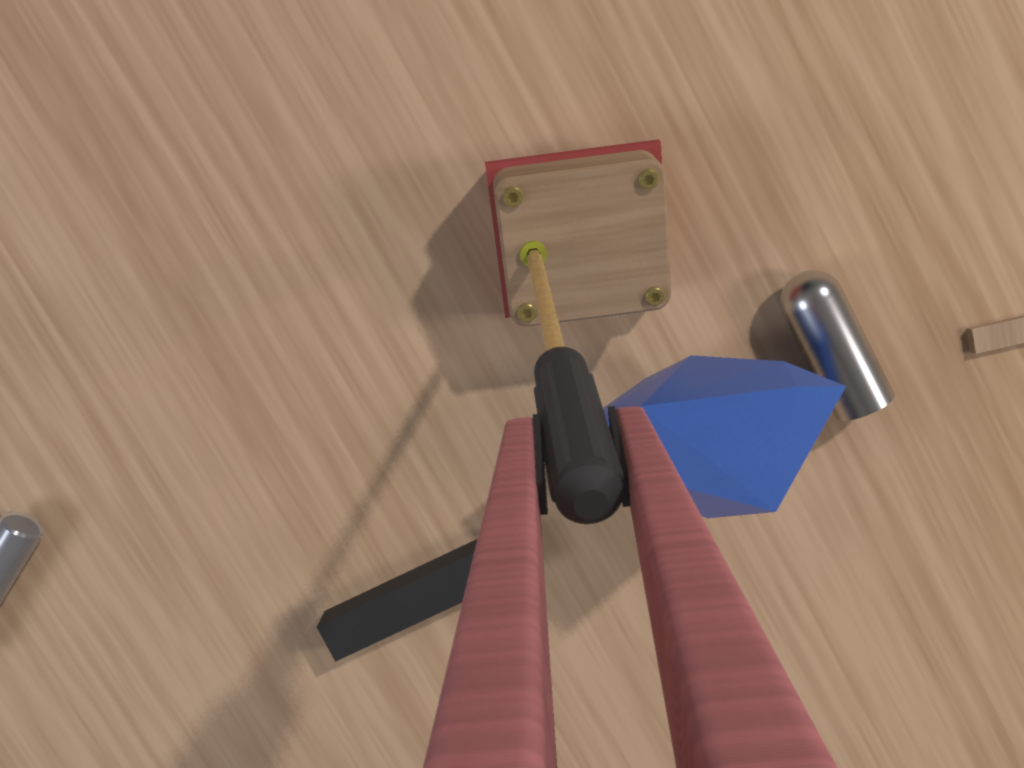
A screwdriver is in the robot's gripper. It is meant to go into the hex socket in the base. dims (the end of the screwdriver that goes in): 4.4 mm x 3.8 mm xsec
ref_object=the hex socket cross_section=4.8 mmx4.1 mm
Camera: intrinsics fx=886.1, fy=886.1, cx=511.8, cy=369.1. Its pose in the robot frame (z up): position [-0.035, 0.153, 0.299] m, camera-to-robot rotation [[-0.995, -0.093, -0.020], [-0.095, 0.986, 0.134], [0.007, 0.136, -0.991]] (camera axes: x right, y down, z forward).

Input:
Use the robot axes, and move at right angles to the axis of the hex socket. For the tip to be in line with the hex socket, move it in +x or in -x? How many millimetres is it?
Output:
+x, 0.1 mm
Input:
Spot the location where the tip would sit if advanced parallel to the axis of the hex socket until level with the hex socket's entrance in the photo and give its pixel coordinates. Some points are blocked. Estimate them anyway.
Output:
x=533, y=254
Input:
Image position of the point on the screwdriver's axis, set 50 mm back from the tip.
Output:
x=547, y=315
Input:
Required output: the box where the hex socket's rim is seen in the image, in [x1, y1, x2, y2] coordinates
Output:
[526, 248, 540, 261]
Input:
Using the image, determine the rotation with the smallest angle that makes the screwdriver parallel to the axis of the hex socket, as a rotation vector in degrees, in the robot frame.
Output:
[0, 0, 0]
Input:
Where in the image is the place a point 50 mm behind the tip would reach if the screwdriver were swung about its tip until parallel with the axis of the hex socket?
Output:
x=547, y=315
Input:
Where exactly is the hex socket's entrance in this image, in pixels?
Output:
x=533, y=255
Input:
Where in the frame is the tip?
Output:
x=534, y=256
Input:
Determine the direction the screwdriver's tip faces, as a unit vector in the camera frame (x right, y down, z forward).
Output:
[-0.05, -0.42, 0.91]
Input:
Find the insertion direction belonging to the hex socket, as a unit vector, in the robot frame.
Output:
[0.06, -0.28, -0.96]
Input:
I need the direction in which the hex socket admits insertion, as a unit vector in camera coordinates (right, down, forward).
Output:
[-0.04, -0.42, 0.91]
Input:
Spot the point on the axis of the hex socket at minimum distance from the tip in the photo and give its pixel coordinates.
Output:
x=533, y=256
